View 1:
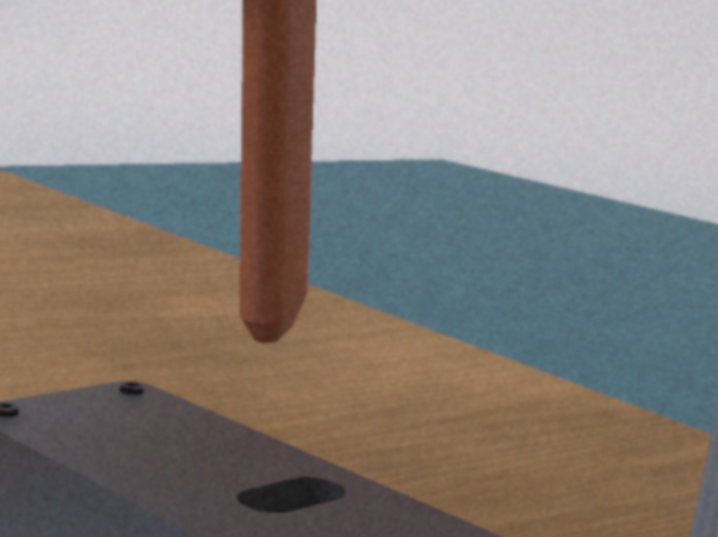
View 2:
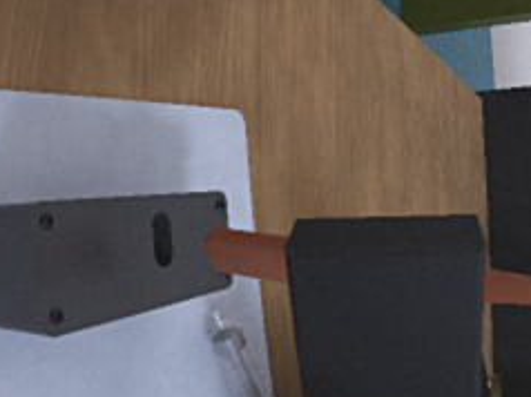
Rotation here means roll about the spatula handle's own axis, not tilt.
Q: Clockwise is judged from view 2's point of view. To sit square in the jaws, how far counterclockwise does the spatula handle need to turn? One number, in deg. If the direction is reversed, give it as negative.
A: -9.6

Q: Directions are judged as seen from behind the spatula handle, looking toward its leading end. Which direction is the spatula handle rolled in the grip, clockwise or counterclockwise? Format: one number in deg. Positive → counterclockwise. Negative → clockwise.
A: 9.6

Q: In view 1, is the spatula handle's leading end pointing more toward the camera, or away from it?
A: Away

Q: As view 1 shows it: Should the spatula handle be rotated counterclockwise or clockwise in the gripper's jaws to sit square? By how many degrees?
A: Clockwise, 9.6°
